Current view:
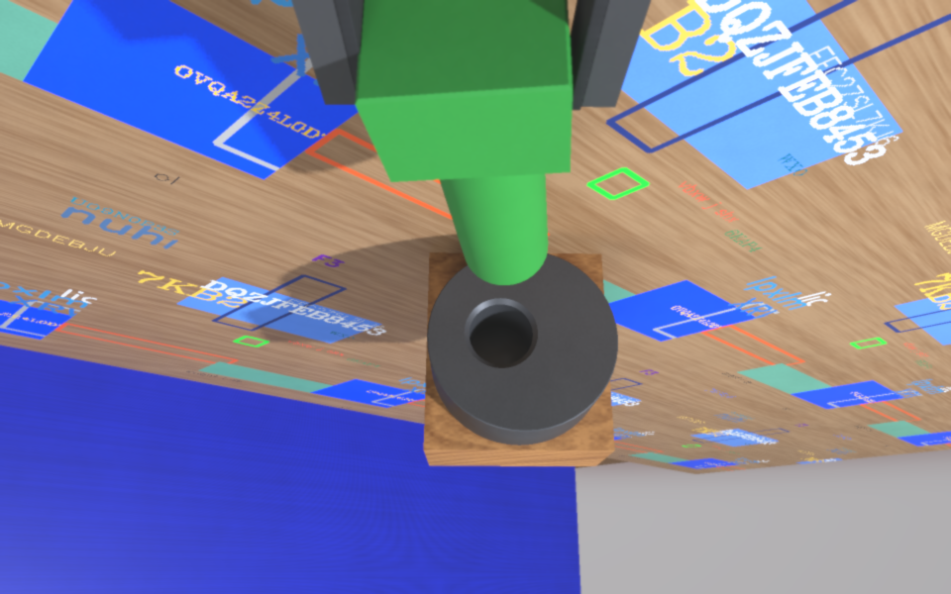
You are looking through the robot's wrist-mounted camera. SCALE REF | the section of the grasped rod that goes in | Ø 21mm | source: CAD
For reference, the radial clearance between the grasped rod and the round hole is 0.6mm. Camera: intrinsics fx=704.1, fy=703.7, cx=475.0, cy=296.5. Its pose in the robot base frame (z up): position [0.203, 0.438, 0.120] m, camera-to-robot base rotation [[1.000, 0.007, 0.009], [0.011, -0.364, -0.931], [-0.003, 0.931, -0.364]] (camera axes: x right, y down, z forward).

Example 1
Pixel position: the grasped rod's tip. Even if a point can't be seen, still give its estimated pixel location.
(505, 247)

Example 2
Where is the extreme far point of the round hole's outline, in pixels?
(505, 302)

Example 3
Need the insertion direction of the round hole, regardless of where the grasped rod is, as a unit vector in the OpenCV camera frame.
[-0.01, 0.36, 0.93]

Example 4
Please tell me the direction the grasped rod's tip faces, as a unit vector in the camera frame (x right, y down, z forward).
[0.11, 0.33, 0.94]

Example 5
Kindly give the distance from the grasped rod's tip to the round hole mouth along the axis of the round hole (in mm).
72.2 mm

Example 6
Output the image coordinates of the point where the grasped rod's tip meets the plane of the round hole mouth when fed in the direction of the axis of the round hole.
(495, 337)

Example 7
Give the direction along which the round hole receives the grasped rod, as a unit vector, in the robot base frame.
[0.00, -1.00, 0.00]

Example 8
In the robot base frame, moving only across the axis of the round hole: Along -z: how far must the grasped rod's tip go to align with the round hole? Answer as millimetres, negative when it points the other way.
1.7

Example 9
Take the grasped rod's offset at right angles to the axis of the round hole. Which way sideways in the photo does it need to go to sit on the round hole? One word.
right

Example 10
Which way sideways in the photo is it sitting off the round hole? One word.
left

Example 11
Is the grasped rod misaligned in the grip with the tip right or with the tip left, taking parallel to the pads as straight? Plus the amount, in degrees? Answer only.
Right, 7°

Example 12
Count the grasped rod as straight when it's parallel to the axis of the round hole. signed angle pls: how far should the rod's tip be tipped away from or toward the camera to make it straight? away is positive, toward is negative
-3°

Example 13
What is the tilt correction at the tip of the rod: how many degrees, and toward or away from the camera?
3° toward the camera

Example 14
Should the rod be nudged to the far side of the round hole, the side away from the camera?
Yes

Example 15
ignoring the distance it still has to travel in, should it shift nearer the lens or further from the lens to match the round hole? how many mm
further from the lens, 2.0 mm

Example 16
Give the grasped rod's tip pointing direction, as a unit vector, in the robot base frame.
[0.12, -0.99, -0.03]

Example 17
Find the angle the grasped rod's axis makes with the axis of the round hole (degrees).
7°
